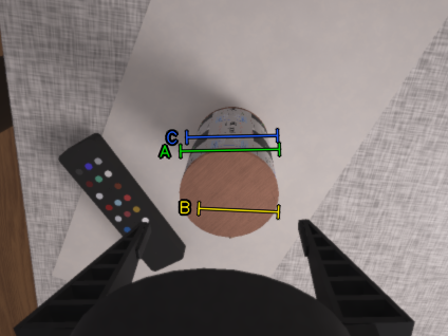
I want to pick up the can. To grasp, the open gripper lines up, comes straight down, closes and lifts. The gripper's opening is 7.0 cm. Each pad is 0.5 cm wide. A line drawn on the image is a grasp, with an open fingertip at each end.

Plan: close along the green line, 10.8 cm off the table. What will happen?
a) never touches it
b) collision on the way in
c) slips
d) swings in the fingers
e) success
c
